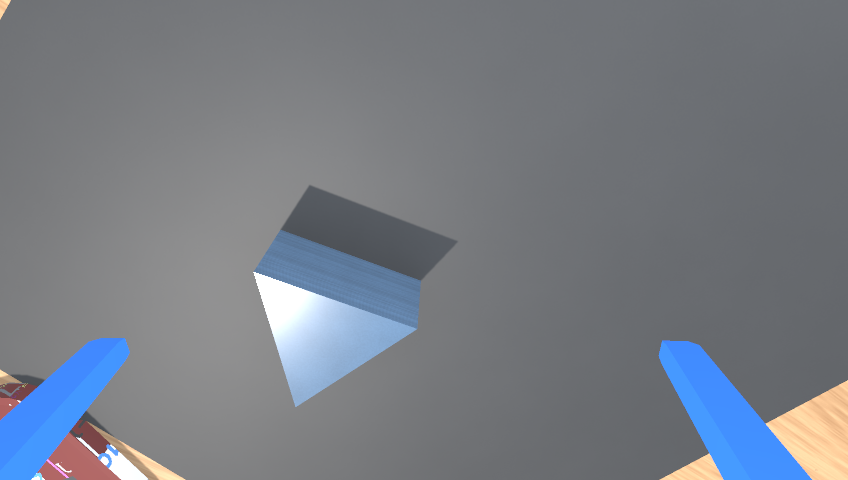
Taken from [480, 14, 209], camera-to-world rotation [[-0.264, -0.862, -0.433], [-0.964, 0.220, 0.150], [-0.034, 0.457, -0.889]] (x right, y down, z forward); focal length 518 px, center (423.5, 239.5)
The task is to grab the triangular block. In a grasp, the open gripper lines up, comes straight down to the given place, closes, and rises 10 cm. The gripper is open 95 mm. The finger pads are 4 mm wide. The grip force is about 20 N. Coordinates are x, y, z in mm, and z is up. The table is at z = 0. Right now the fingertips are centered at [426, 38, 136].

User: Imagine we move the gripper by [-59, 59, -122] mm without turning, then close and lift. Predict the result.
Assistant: It's held firmly, and lifts cleanly.
